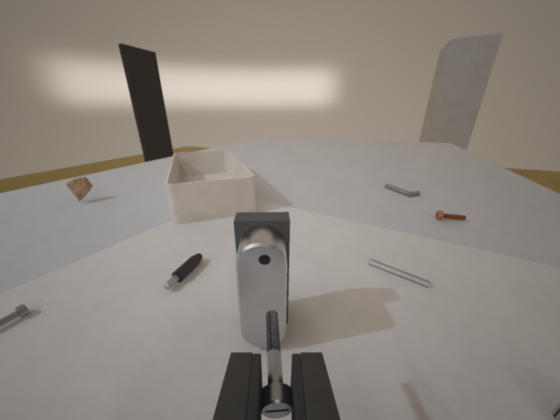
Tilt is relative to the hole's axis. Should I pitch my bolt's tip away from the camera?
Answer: Yes.

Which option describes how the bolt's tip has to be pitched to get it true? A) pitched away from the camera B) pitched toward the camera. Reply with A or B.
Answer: A

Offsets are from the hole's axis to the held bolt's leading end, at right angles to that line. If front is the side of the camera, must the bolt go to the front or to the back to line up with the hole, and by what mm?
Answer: To the front, 1.8 mm.

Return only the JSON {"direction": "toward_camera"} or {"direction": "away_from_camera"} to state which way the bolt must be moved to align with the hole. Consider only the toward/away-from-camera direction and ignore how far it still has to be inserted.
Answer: {"direction": "toward_camera"}

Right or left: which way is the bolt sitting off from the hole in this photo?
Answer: right

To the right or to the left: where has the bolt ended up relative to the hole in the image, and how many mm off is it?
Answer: To the right, 3.2 mm

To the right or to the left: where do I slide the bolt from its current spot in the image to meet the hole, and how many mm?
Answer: To the left, 3.2 mm

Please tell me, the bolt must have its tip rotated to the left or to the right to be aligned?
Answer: To the right.

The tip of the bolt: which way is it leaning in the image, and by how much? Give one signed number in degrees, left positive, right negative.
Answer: 3°
